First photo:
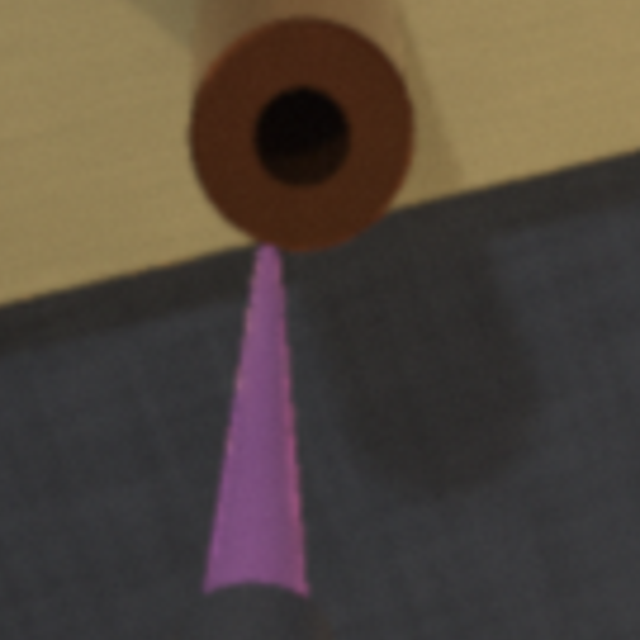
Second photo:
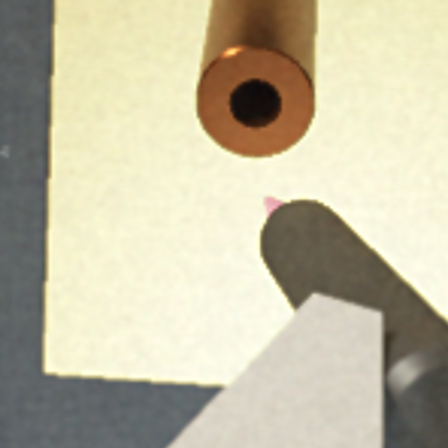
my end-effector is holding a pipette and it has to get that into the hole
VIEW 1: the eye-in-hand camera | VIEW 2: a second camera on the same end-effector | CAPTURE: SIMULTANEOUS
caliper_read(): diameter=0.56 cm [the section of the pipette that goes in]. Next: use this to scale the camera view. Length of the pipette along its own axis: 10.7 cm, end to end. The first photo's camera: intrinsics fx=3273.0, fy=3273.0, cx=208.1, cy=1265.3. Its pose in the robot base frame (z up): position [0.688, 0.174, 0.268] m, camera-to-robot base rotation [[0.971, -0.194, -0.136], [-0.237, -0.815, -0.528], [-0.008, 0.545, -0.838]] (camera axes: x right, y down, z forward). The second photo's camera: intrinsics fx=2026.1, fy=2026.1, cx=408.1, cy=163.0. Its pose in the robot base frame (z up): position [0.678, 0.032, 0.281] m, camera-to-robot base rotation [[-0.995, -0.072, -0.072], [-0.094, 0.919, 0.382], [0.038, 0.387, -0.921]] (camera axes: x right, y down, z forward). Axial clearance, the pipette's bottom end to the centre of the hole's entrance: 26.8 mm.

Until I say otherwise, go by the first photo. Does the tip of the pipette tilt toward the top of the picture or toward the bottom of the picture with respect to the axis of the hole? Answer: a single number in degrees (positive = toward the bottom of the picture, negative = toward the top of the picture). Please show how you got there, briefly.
Tip at (268, 253)
30 mm back along its center line: (255, 594)
If it were straight, that would be at (272, 426)
The difference has a component of 179.0 px toward the bottom of the picture
At about 19.0 px/mm, that's 179.0 / 19.0 = 9.4 mm
Its rear end leans asin(9.4 / 30) = 18° that way, so its tip points toward the top of the picture
Answer: -18
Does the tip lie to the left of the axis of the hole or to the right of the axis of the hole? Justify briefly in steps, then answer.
Tip at (268, 253), hole at (302, 137)
Gap along the axis ≈ 26.8 mm
Pushed straight in, it lands at (265, 134)
Its miss has a component of 36.6 px left
Scale that way ≈ 15.56 px/mm
Offset = 36.6 / 15.56 = 2.4 mm
Answer: Left
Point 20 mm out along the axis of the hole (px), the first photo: (307, 223)
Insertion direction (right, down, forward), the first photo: [0.01, -0.55, 0.84]
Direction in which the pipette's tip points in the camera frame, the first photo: [0.03, -0.78, 0.62]
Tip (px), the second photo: (268, 199)
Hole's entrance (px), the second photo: (255, 103)
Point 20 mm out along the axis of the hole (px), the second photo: (249, 168)
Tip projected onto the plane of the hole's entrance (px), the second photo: (273, 110)
